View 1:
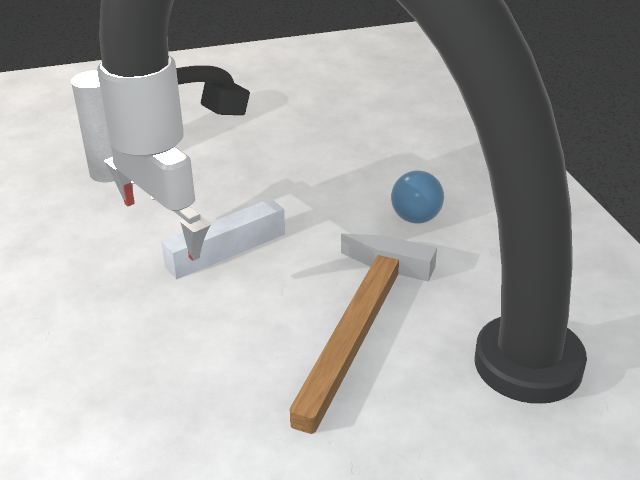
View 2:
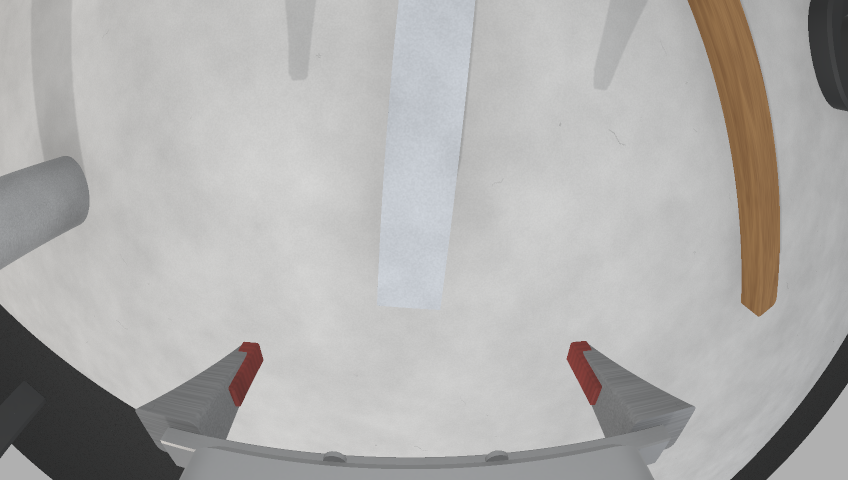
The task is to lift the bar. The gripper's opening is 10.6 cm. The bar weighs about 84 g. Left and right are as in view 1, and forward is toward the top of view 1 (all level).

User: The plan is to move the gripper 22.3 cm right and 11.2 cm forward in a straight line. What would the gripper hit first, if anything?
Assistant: Nothing
